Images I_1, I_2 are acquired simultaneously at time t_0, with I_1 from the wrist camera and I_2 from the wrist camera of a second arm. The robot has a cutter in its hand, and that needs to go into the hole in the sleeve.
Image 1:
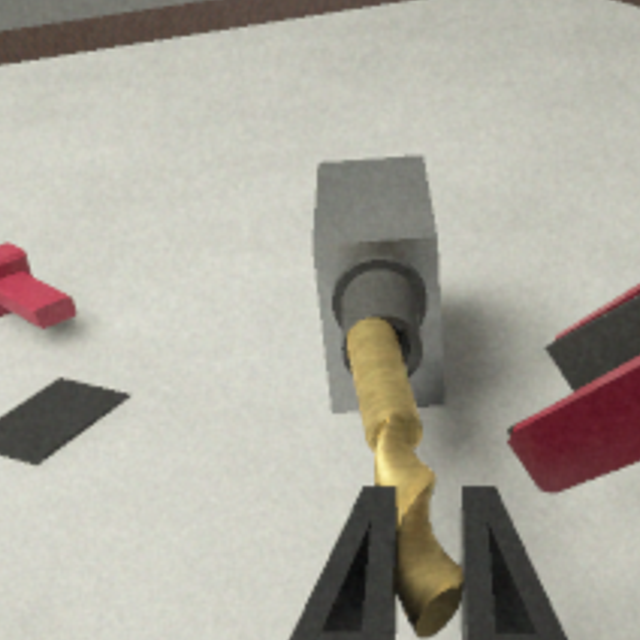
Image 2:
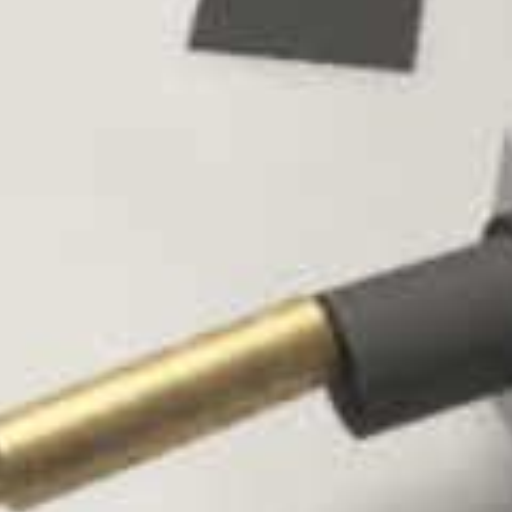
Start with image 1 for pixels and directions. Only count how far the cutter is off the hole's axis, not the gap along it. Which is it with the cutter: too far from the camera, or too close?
Too close to the camera, 2.9 mm.
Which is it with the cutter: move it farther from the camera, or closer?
Move it farther from the camera, 2.9 mm.
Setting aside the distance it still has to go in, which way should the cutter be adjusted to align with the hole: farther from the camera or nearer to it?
Farther
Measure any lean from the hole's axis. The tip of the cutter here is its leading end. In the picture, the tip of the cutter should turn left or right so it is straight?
right
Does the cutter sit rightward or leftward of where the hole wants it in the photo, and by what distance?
Leftward, 1.9 mm
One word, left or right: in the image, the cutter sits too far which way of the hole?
left
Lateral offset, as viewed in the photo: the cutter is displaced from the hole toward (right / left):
Left
